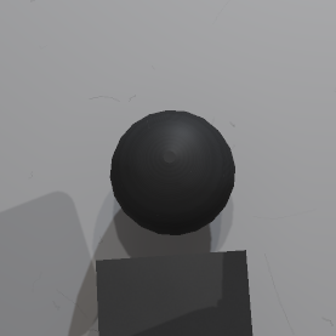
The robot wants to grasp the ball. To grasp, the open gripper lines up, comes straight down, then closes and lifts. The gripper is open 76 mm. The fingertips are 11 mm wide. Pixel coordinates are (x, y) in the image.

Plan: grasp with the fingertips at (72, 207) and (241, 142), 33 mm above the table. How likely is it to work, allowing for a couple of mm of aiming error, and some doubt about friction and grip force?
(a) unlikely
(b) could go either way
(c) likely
c
